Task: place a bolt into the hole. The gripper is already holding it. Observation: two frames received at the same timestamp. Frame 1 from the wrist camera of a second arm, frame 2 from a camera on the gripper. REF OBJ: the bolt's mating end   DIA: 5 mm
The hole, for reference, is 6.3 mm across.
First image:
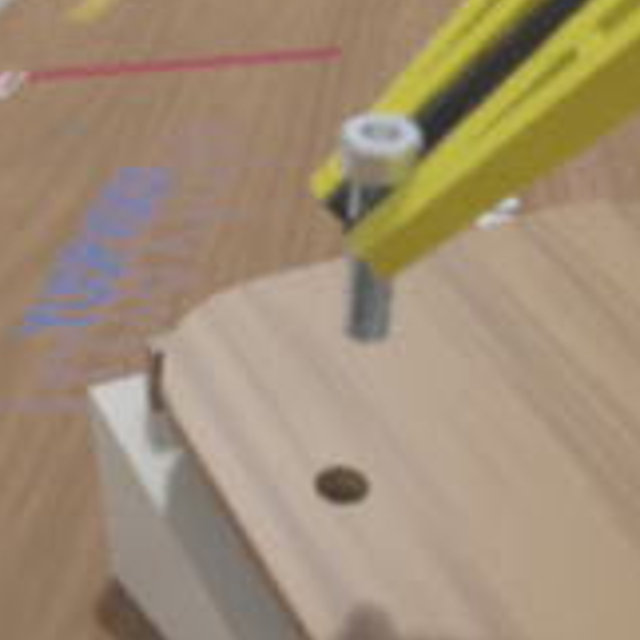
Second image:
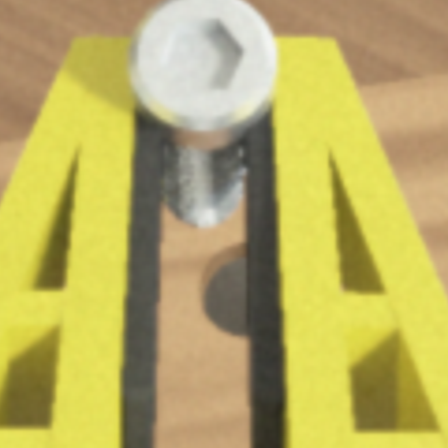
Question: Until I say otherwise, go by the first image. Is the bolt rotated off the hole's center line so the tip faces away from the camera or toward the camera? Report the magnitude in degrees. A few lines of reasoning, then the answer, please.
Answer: Tip at [365, 332]
20 mm back along its center line: [379, 156]
If it were straight, that would be at [386, 166]
The difference has a component of 9.4 px away from the camera
At about 5.91 px/mm, that's 9.4 / 5.91 = 1.6 mm
Its rear end leans asin(1.6 / 20) = 5° that way, so its tip points toward the camera
Answer: toward, 5°
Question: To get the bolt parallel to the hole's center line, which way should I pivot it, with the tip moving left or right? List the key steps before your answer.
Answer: Tip at [365, 332]
20 mm back along its center line: [379, 156]
If it were straight, that would be at [386, 166]
The difference has a component of 8.2 px left
At about 10.7 px/mm, that's 8.2 / 10.7 = 0.8 mm
Its rear end leans asin(0.8 / 20) = 2° that way, so its tip points right
Answer: left
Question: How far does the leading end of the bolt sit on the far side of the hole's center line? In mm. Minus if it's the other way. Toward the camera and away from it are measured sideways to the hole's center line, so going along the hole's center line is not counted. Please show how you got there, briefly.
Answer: The first image: tip at [365, 332], hole at [341, 485]
The second image: tip at [202, 188], hole at [245, 289]
Let g be the gap along the axis, d the offset away from the first image's camera, and s the offset to the right in the first image
s ≈ 0.5 mm
In the first image it looks 15.7 mm out along the axis: 0.72 g + 0.7 d = 15.7
In the second image it looks 6.3 mm out along the axis: 0.27 g - 0.6 d - 0.75 s = 6.3
Solving: g = 22.7 mm, d = -0.9 mm
Answer: -0.9
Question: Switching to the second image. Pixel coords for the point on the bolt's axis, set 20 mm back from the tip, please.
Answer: [202, 73]
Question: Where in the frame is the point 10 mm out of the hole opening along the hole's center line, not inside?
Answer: [234, 247]
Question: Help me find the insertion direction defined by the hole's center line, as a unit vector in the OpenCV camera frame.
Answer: [0.10, 0.50, 0.86]
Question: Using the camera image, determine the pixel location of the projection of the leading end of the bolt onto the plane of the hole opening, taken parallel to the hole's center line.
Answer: [231, 291]
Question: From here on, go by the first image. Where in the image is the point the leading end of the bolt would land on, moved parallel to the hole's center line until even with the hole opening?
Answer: [345, 491]
